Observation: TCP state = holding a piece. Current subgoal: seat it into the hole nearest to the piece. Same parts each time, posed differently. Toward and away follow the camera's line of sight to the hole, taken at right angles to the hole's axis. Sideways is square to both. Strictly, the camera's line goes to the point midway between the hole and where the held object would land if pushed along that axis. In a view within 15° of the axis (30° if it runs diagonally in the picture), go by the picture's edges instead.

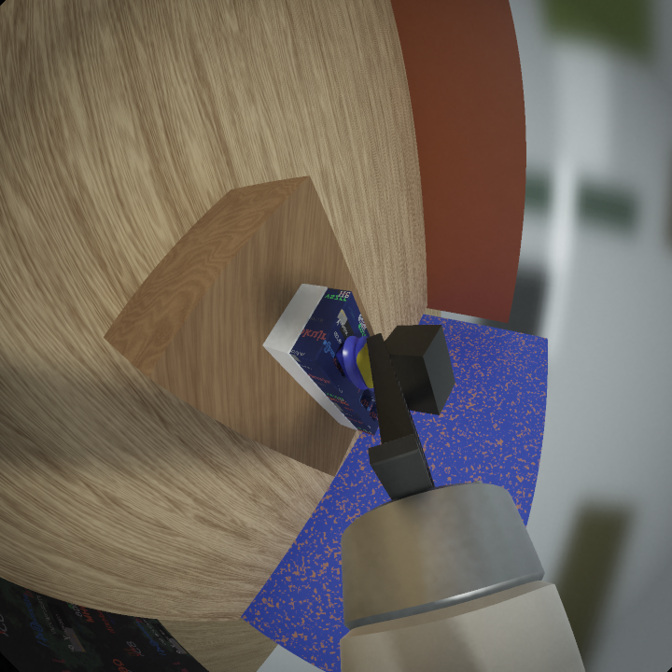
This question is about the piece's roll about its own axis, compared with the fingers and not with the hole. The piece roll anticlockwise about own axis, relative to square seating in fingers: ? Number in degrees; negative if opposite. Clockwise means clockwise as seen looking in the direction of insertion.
0
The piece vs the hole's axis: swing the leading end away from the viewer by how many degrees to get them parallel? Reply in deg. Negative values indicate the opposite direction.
-16
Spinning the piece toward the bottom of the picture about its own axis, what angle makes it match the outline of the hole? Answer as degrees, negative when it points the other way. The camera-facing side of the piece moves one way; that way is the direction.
19
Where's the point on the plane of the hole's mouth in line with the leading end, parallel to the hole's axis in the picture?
(342, 361)
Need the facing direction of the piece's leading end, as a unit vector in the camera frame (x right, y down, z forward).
[-0.74, 0.00, 0.67]

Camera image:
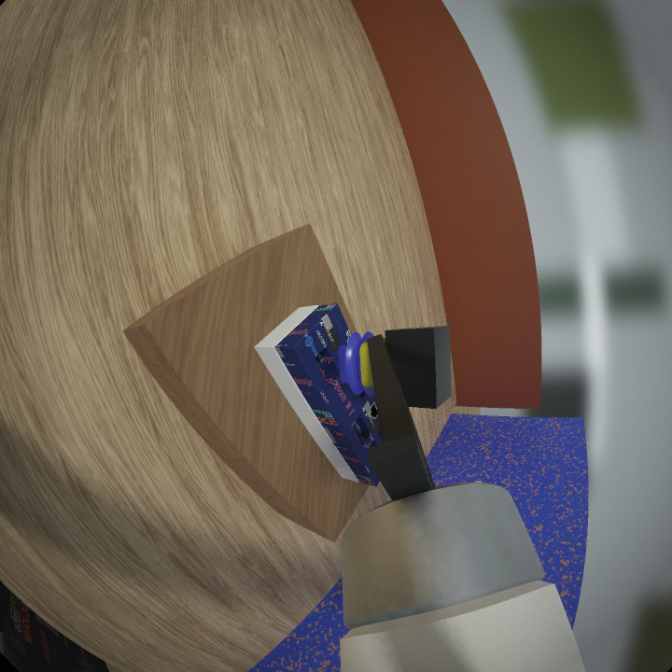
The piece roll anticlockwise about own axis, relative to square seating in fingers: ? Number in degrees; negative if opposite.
-31
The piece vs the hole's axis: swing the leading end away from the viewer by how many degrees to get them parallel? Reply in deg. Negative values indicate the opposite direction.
1
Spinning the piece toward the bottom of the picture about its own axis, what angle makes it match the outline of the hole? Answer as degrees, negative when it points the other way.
31
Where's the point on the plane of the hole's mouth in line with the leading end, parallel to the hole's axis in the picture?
(327, 362)
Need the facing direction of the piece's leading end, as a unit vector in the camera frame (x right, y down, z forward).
[-0.79, 0.05, 0.61]

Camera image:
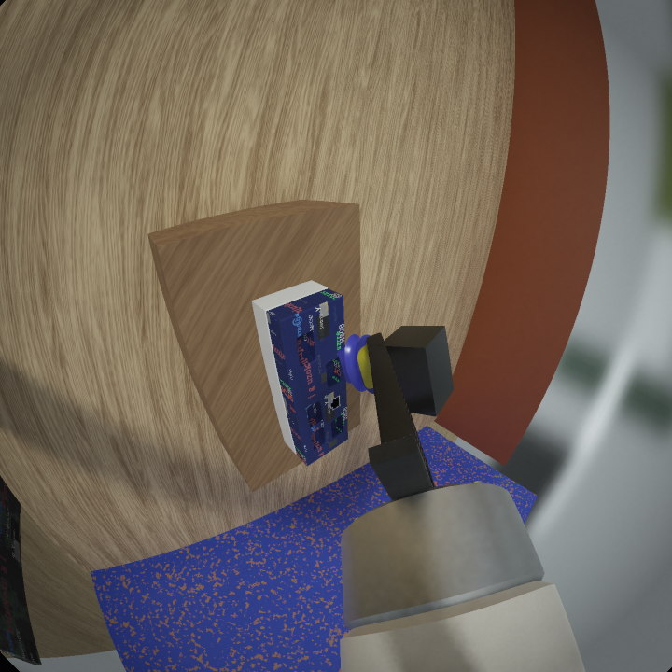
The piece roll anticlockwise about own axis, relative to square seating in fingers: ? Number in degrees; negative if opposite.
-10
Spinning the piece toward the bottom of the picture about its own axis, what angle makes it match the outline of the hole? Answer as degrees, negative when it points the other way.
0
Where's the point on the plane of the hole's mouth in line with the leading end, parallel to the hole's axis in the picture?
(320, 344)
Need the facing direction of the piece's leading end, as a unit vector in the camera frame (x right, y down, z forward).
[-0.74, 0.00, 0.67]

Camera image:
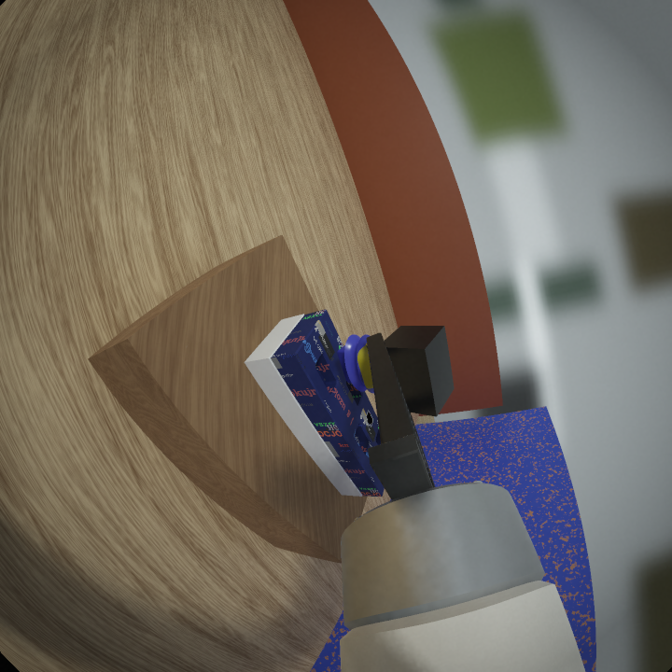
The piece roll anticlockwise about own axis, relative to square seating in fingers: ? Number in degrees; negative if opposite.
-9
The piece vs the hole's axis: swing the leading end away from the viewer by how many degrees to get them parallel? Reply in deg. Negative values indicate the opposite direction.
-16
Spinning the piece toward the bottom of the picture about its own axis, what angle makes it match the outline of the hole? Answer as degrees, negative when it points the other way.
9
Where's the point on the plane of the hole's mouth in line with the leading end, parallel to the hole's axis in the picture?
(332, 364)
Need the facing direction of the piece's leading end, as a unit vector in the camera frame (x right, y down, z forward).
[-0.74, 0.00, 0.67]

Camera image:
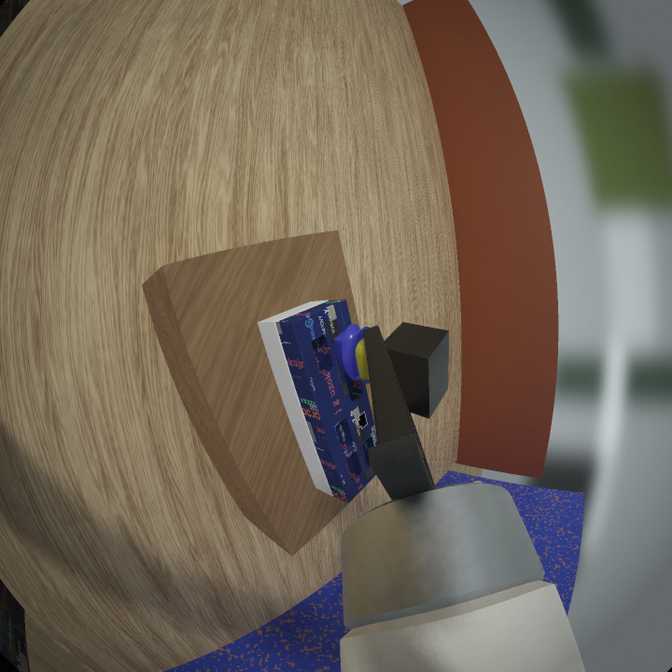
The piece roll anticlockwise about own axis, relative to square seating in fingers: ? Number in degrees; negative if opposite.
-5
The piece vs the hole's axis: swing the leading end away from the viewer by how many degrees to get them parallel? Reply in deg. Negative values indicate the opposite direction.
5
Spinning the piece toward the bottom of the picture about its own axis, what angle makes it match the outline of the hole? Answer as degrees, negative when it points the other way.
-10
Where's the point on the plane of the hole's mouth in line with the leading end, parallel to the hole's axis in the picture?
(325, 348)
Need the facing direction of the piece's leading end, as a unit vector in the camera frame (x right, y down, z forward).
[-0.77, -0.18, 0.61]

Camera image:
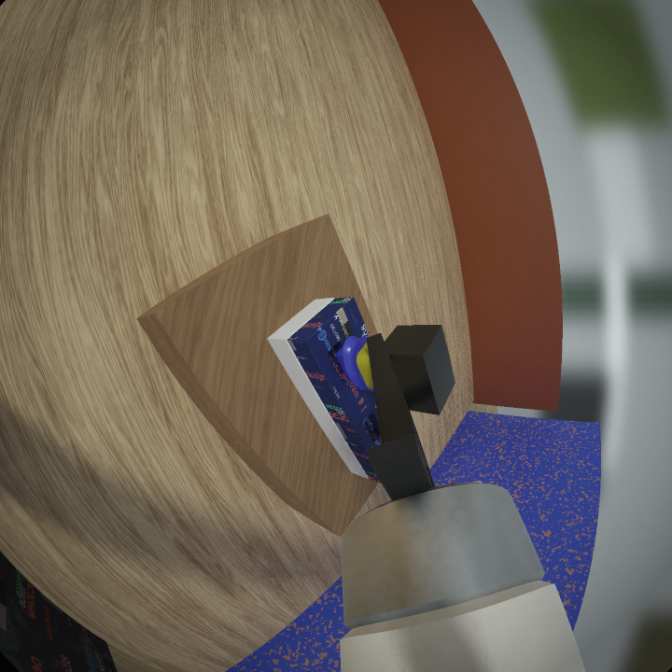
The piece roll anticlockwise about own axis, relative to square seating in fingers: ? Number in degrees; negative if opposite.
0
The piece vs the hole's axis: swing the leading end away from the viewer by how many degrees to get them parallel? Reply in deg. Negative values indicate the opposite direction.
0
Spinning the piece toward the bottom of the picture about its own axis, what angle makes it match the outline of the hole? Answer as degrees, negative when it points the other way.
0
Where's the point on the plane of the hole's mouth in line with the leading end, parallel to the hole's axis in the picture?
(342, 361)
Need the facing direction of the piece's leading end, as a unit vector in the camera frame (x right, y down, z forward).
[-0.74, 0.00, 0.67]

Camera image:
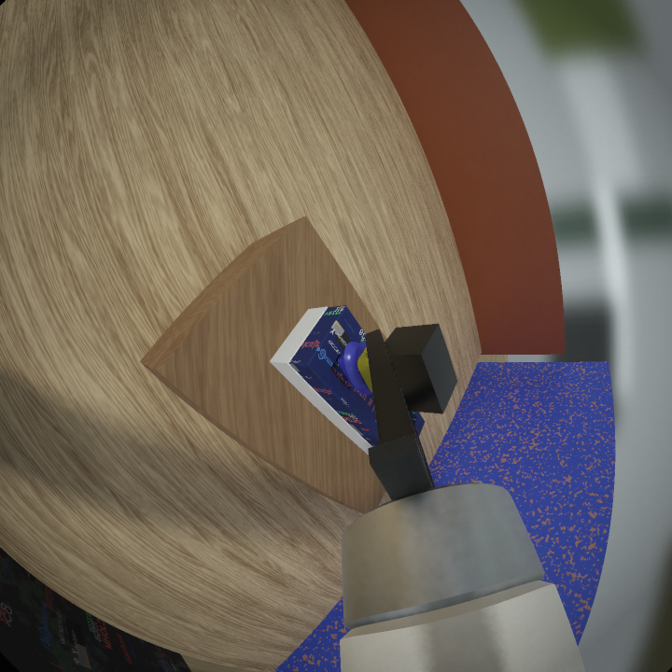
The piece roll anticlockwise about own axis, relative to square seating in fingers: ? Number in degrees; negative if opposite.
0
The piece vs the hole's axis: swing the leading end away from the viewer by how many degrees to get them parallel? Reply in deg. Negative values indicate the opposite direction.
-1
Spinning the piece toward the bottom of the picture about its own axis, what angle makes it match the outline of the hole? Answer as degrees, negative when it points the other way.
12
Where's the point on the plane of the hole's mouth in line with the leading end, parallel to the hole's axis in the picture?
(342, 368)
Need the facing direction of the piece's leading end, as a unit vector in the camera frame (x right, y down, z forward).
[-0.72, 0.08, 0.69]
